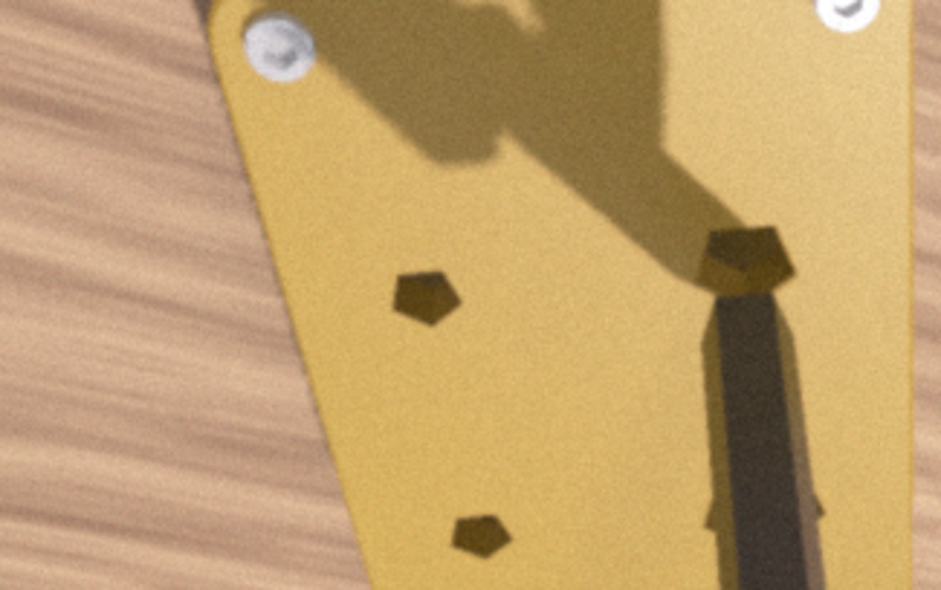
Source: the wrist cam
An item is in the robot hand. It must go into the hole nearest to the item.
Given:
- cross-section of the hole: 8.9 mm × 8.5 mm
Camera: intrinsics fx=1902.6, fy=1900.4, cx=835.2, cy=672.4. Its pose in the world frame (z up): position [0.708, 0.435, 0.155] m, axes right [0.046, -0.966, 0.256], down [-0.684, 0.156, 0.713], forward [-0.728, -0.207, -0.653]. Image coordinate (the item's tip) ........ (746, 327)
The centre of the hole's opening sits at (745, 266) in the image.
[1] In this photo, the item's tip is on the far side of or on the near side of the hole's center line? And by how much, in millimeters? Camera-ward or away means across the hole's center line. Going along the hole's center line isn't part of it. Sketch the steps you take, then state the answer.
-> Tip at (746, 327), hole at (745, 266)
Gap along the axis ≈ 6.9 mm
Pushed straight in, it lands at (739, 279)
Its miss has a component of 11.9 px to the far side
Scale that way ≈ 9.39 px/mm
Offset = 11.9 / 9.39 = 1.3 mm
Final answer: 1.3 mm to the far side
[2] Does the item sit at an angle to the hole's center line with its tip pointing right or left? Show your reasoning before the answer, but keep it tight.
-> Tip at (746, 327)
30 mm back along its center line: (771, 572)
If it were straight, that would be at (782, 571)
The difference has a component of 11.3 px left
At about 13.27 px/mm, that's 11.3 / 13.27 = 0.9 mm
Its rear end leans asin(0.9 / 30) = 2° that way, so its tip points right
Final answer: Right
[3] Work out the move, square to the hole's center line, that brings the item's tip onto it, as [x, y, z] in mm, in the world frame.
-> [1.3, -0.5, 0.1]
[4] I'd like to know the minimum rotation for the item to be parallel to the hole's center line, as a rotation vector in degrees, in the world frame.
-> [2, 0, 0]
